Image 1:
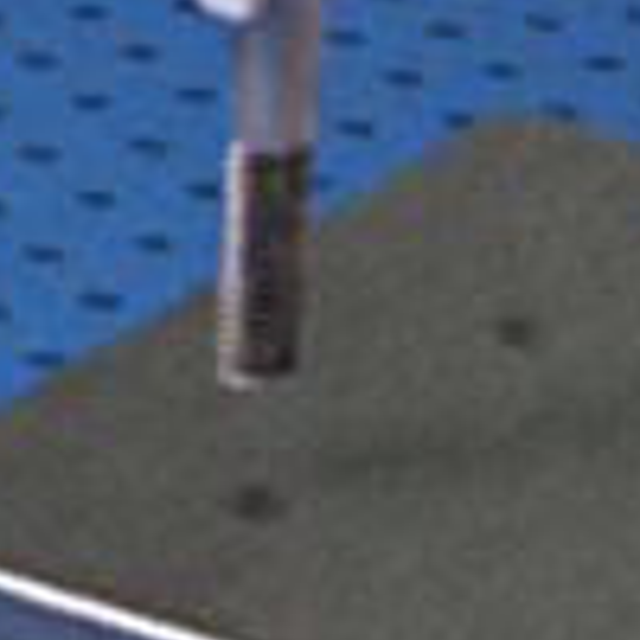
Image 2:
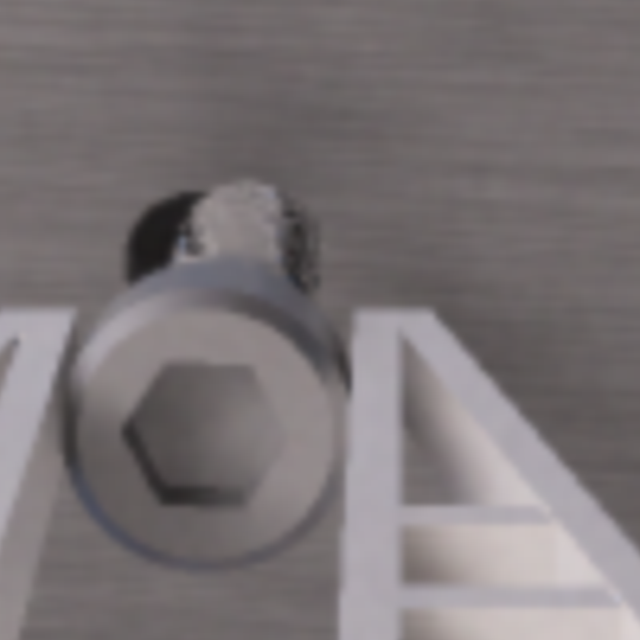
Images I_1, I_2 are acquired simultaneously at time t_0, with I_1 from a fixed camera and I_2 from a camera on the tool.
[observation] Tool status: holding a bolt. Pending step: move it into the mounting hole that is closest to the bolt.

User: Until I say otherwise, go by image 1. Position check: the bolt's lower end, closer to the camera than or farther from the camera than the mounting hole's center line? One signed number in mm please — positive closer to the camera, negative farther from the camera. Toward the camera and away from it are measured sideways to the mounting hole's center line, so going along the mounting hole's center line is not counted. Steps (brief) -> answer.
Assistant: Image 1: tip at (255, 373), mounting hole at (259, 503)
Image 2: tip at (250, 249), mounting hole at (198, 263)
Let g be the gap along the axis, d the offset away from image 1's camera, and s the offset to the right in image 1
s ≈ -1.9 mm
In image 1 it looks 11.7 mm out along the axis: 0.92 g + 0.38 d = 11.7
In image 2 it looks 2.6 mm across the axis (right is positive): 0.81 d + 0.58 s = 2.6
Solving: g = 10.8 mm, d = 4.6 mm
Answer: -4.6

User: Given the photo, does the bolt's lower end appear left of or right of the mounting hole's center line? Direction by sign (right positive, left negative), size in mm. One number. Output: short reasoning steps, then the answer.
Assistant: Tip at (255, 373), mounting hole at (259, 503)
Gap along the axis ≈ 10.8 mm
Pushed straight in, it lands at (241, 481)
Its miss has a component of 20.7 px left
Scale that way ≈ 10.78 px/mm
Offset = 20.7 / 10.78 = 1.9 mm
Answer: -1.9

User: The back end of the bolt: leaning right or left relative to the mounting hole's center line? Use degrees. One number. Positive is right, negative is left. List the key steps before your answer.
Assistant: Tip at (255, 373)
30 mm back along its center line: (276, 58)
If it were straight, that would be at (295, 63)
The difference has a component of 19.5 px left
At about 11.08 px/mm, that's 19.5 / 11.08 = 1.8 mm
Its back end leans asin(1.8 / 30) = 3° that way, so its tip points right
Answer: -3

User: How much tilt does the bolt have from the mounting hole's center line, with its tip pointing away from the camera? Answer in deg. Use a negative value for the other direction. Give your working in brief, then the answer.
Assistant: If it were straight, the bolt would be seen about 68° from end-on
It's seen about 70° from end-on
Its back end leans 70 - 68 = 2° farther from the camera, so its tip points closer to the camera
Answer: -2
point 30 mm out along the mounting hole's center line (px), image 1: (299, 197)
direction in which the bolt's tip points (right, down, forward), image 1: [-0.05, 0.88, 0.48]
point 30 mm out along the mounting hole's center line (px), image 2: (163, 406)
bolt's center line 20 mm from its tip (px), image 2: (233, 318)
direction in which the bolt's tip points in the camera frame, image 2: [0.00, -0.22, 0.98]
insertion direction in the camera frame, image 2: [0.00, -0.28, 0.96]
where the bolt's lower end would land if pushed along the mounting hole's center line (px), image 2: (258, 206)
